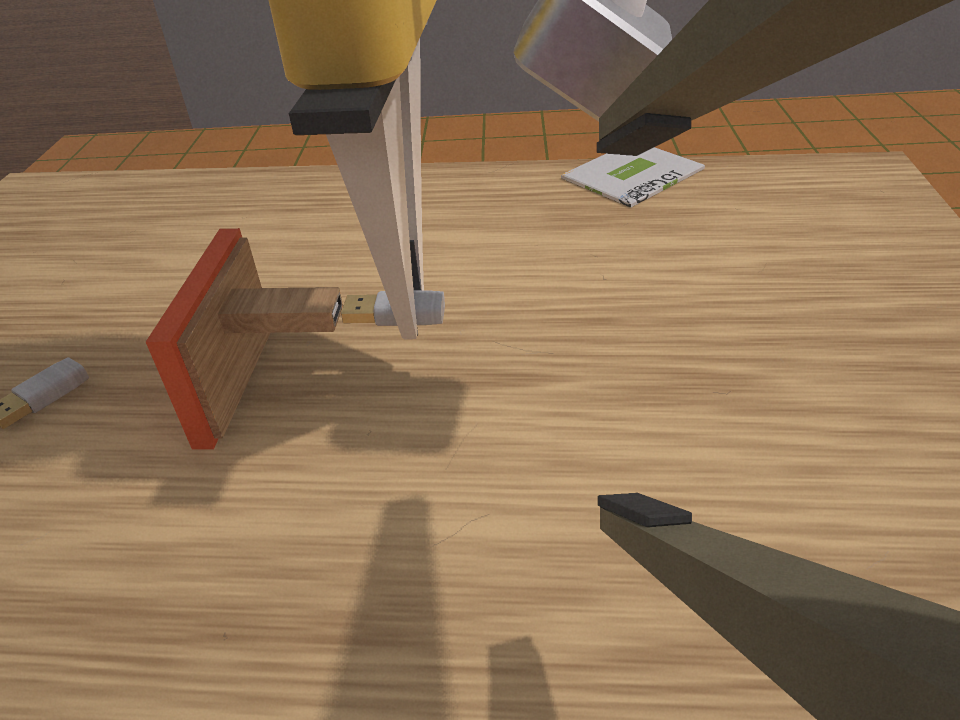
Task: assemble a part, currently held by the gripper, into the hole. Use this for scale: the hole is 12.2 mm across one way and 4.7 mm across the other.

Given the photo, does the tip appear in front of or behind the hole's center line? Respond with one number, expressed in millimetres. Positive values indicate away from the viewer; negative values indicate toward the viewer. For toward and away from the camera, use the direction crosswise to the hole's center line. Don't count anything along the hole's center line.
-0.1

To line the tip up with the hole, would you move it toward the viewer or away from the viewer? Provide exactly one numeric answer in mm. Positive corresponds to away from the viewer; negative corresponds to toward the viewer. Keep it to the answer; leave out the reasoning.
0.1

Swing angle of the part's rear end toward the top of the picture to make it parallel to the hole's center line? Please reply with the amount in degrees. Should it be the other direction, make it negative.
0

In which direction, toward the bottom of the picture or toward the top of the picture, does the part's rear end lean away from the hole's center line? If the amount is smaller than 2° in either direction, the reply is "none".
none
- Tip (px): (344, 309)
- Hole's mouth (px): (337, 309)
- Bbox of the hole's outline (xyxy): [332, 294, 341, 324]
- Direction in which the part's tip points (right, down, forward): [-1.00, 0.01, 0.06]
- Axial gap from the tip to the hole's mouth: 2.9 mm
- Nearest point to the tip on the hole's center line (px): (344, 308)
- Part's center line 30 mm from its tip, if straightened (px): (426, 307)
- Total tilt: 1°
